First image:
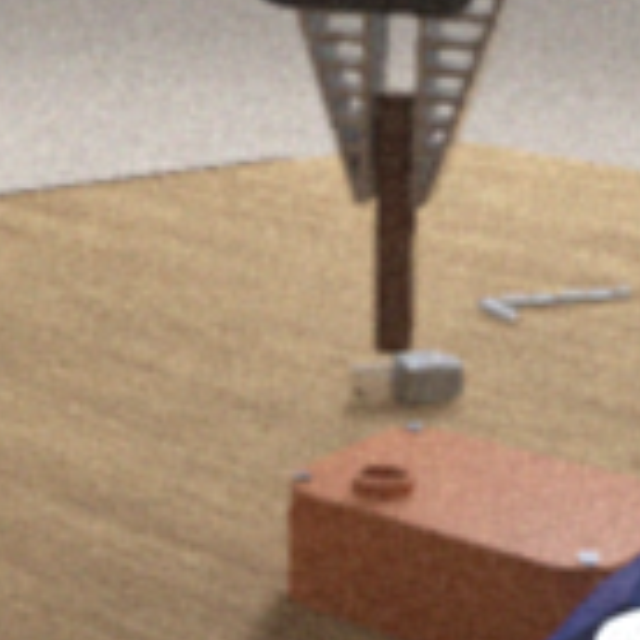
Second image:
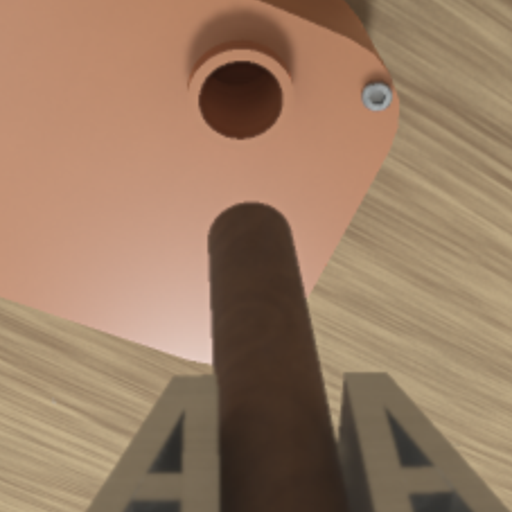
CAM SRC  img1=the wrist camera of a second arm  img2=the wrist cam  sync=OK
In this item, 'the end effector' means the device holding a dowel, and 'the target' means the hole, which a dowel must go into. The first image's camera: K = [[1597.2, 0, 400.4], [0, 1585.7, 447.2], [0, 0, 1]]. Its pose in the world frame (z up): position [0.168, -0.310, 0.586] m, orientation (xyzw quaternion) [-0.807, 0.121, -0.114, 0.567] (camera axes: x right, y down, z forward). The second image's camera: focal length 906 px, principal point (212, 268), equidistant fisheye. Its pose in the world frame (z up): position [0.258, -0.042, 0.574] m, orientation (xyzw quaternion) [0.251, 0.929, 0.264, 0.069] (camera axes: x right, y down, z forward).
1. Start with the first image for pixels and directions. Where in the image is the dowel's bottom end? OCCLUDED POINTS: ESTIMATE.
(392, 350)

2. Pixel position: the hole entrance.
(383, 473)

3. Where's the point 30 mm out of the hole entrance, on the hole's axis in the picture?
(389, 340)

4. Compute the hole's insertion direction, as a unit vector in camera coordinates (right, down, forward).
[-0.05, 0.94, 0.33]

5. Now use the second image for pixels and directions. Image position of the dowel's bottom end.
(249, 237)

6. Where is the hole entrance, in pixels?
(241, 100)

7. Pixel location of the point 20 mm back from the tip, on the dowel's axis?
(263, 347)

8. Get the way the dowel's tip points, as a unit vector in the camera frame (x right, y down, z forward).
[-0.02, -0.49, 0.87]

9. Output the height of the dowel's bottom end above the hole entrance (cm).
2.65

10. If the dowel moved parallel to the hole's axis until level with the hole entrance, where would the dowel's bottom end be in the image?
(241, 135)

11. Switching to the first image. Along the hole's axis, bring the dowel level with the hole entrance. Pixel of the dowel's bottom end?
(387, 465)

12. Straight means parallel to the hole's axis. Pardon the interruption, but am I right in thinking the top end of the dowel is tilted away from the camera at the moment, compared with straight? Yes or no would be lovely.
No

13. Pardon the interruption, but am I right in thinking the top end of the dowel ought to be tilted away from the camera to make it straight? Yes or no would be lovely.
Yes

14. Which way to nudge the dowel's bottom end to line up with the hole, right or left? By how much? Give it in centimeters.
0.08 cm left

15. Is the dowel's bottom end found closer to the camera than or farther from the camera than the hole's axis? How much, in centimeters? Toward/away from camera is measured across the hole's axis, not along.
0.48 cm farther

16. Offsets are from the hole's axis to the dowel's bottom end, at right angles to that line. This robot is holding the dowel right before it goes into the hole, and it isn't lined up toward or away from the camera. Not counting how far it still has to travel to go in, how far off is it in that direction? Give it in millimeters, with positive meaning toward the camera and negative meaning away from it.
-4.8 mm

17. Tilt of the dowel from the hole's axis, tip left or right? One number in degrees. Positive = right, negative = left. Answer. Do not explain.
1

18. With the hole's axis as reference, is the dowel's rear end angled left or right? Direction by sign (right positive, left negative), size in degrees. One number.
-1
